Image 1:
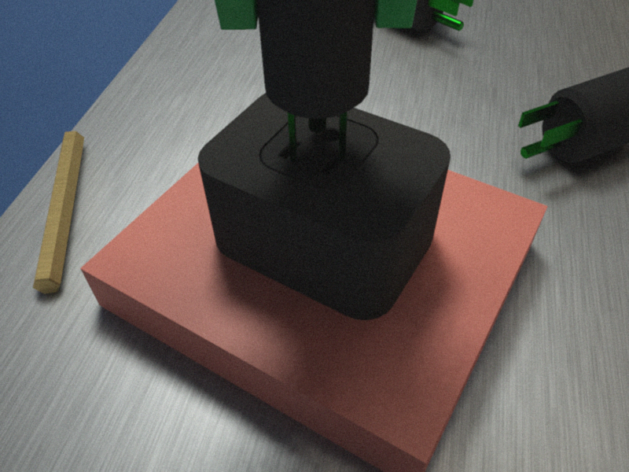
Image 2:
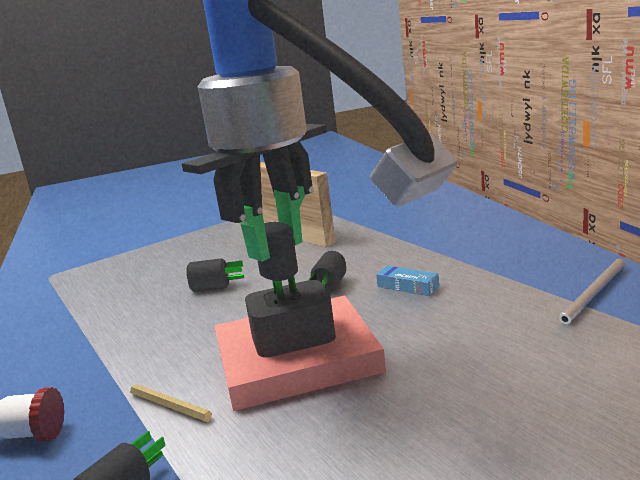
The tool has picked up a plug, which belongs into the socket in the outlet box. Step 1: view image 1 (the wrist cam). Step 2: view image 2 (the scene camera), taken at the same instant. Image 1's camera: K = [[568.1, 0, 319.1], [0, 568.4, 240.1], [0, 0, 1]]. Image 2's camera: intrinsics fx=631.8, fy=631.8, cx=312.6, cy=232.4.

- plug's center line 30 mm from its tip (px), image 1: [316, 38]
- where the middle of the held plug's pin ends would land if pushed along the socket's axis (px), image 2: [283, 297]
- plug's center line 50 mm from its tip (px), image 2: [272, 232]

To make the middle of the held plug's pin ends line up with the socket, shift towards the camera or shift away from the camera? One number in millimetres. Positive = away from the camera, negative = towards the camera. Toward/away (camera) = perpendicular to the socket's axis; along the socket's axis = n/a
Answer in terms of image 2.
+1

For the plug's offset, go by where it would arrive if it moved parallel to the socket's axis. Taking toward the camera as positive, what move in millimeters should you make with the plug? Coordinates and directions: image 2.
-1 mm
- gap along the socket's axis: 2 mm

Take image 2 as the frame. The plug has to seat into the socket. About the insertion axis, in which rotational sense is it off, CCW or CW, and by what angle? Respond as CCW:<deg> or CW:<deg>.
CCW:31.6
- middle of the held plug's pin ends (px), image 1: [317, 142]
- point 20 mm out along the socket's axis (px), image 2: [278, 273]
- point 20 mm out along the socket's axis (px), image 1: [319, 82]
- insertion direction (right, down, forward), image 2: [0.13, 0.93, 0.34]
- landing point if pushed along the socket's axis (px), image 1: [317, 148]
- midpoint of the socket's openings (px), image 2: [282, 297]
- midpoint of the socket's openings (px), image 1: [319, 146]
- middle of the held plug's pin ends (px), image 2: [282, 295]

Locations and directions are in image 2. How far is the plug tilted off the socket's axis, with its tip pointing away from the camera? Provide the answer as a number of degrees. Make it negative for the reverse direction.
0.0
